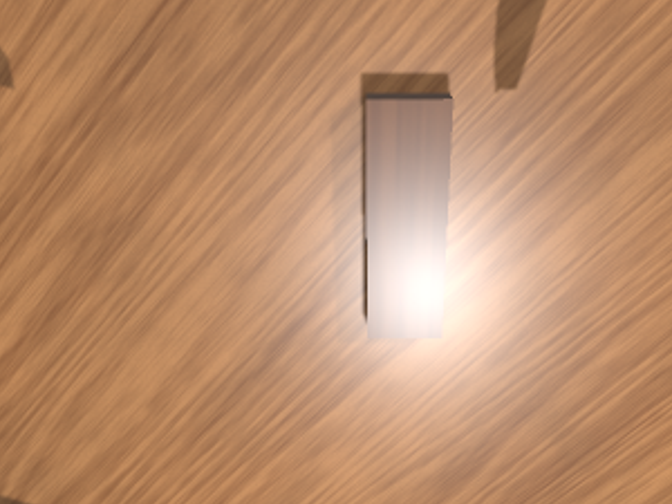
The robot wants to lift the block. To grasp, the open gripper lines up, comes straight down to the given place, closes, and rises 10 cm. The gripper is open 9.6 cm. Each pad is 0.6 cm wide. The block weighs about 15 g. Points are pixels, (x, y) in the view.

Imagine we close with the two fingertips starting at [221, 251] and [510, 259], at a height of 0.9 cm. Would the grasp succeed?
Yes
